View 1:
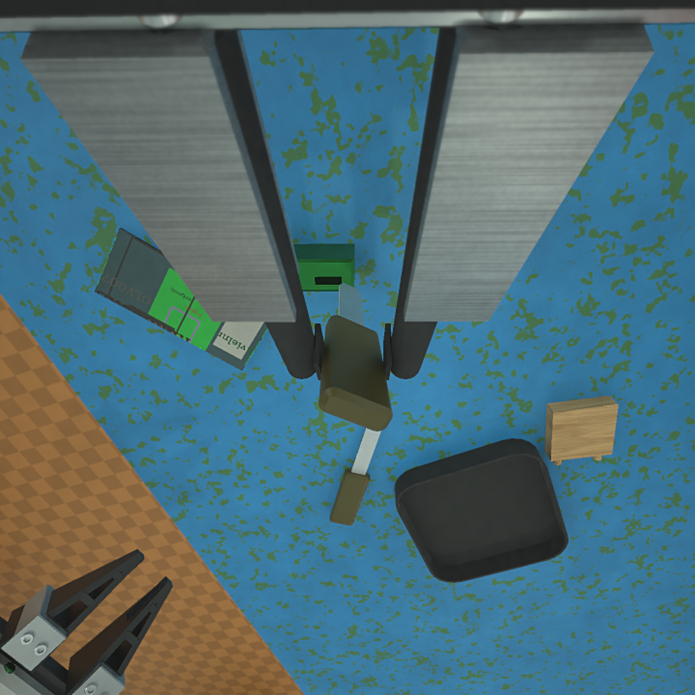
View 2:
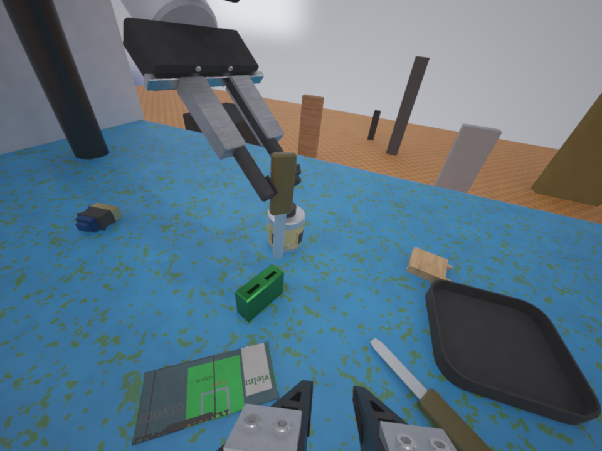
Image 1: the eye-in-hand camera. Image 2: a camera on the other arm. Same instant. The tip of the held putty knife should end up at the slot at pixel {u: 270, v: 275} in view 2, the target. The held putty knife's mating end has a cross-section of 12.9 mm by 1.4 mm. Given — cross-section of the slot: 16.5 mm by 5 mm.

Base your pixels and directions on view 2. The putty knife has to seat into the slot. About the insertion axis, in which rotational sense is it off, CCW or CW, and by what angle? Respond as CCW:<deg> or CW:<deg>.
CW:26
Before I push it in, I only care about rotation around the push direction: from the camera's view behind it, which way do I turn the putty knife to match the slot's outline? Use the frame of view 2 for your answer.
Counterclockwise
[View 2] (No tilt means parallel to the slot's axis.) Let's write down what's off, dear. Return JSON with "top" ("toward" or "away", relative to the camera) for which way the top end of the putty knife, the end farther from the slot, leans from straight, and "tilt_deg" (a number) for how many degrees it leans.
{"top": "away", "tilt_deg": 2}
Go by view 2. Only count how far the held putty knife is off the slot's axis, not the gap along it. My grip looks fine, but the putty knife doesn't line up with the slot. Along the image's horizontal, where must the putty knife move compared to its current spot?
To the left of it.
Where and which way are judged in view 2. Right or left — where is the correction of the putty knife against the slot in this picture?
Left
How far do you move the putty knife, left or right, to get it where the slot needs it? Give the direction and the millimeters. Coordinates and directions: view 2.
7.8 mm left
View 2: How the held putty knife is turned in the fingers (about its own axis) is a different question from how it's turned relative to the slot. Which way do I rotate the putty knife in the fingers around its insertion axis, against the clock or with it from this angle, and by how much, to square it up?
Against the clock, 26°
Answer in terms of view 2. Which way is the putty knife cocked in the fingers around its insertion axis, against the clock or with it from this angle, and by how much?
With the clock, 26°
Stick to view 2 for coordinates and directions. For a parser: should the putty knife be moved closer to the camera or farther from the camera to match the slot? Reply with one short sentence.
It should be moved closer to the camera.
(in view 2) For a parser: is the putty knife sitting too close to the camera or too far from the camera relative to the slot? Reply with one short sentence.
It is too far from the camera.
